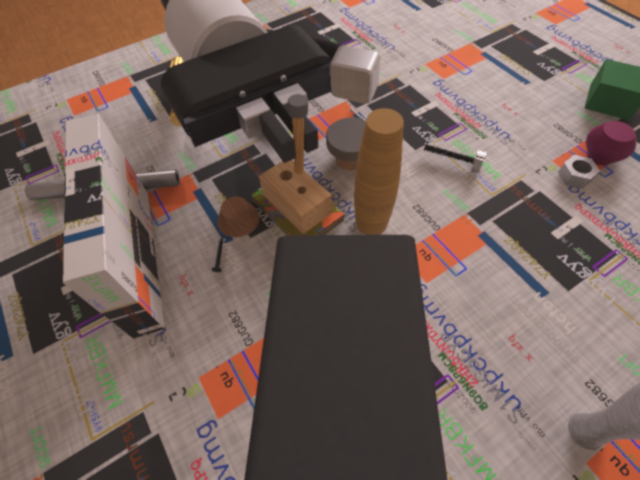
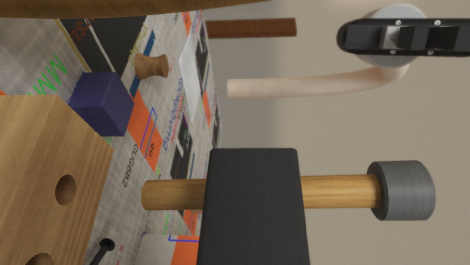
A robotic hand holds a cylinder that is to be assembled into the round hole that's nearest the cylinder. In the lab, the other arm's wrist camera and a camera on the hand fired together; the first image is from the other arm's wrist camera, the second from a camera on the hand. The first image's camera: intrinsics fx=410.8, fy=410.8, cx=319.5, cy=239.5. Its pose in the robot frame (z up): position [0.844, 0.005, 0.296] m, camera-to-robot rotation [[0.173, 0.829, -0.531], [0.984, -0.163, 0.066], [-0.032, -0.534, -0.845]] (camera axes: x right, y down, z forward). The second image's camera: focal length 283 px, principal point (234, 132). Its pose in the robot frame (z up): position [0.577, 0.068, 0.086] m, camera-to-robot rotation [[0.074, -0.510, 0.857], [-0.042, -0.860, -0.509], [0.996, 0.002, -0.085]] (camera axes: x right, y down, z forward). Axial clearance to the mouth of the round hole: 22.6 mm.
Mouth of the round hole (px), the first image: (301, 190)
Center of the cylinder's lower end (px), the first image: (299, 170)
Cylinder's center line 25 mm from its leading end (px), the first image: (298, 146)
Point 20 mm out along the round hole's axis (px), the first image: (299, 173)
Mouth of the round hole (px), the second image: (66, 189)
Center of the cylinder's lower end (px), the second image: (148, 194)
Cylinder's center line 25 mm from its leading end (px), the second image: (245, 193)
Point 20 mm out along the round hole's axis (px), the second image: (139, 191)
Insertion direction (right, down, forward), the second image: [-1.00, 0.00, 0.09]
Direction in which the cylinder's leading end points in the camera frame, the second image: [-0.99, 0.05, 0.13]
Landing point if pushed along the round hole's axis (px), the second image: (64, 193)
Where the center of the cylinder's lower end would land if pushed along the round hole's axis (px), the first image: (301, 189)

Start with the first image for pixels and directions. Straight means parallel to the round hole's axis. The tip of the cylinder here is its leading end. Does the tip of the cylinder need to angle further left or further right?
Further right

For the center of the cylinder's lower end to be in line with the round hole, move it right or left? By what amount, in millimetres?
0.5 mm right

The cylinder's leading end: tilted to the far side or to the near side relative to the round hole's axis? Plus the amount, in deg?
1° to the near side

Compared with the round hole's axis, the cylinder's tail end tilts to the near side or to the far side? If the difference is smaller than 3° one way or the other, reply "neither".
neither

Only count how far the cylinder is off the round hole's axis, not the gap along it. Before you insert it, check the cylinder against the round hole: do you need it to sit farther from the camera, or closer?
Closer

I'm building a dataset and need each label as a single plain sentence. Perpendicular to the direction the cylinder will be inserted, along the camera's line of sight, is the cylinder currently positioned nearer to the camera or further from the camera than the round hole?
It is positioned further from the camera.

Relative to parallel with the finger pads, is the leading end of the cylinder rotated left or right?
Left
